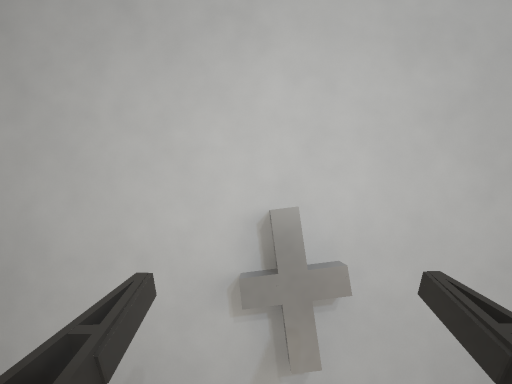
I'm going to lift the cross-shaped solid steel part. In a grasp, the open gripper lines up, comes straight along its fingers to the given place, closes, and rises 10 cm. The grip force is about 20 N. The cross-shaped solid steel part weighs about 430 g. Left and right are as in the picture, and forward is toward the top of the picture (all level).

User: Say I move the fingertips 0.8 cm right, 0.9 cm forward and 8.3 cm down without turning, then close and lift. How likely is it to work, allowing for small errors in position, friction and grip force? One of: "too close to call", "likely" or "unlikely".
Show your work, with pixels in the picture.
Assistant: Open fingertips: (216, 239) and (353, 238)
Their height above the table: 0.7 cm
Way in: clear.
The fingers overlap it by 1.4 cm from their tips.
Width at the pads: 2.1 cm
Once gripped, the pads press on it about 5° from head-on.
Weight: about 430 g
Center of mass: (293, 283)
The pads can hold that.
Answer: likely

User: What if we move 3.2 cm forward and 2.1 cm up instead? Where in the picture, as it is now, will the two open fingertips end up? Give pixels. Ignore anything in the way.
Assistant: (130, 193) and (458, 190)

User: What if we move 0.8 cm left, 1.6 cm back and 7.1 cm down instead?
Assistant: (188, 280) and (337, 279)

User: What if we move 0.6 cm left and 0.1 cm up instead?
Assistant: (138, 284) and (404, 283)
